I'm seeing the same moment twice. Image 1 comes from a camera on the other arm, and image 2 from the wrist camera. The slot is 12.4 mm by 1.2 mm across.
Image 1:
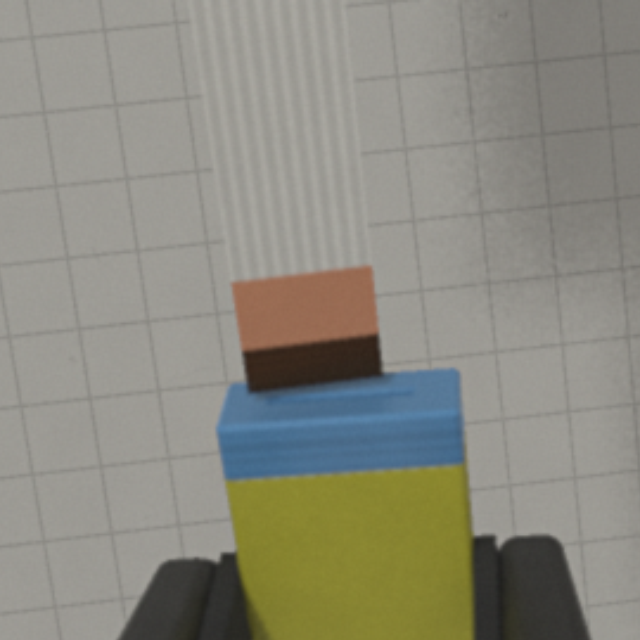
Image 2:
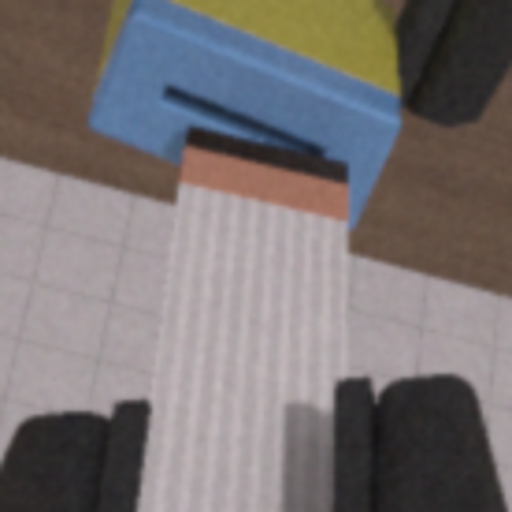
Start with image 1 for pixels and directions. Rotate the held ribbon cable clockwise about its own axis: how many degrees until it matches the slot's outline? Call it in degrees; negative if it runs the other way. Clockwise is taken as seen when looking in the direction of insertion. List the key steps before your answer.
Across its tip, its midline runs from (247, 393) to (383, 375)
Matched to the slot, that would run from (248, 388) to (383, 379)
So it's rolled about 9° anticlockwise
Answer: 9

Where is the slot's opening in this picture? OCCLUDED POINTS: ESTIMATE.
(340, 395)

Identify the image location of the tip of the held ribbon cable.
(315, 384)

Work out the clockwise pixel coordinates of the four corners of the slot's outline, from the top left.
(269, 398), (411, 388), (411, 393), (268, 403)

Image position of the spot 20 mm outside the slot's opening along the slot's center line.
(311, 165)

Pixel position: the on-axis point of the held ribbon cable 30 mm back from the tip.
(269, 22)

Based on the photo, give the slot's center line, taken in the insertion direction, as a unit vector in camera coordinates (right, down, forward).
[0.07, 0.83, 0.55]

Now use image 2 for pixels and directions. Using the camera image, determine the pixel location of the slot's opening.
(244, 126)

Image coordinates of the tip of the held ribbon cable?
(267, 147)

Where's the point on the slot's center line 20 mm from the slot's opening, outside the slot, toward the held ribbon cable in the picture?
(234, 244)

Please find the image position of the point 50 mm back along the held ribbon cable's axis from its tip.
(242, 498)

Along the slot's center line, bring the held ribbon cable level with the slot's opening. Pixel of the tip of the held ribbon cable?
(268, 141)

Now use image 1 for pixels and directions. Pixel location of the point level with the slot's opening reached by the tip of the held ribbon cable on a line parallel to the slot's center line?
(317, 395)
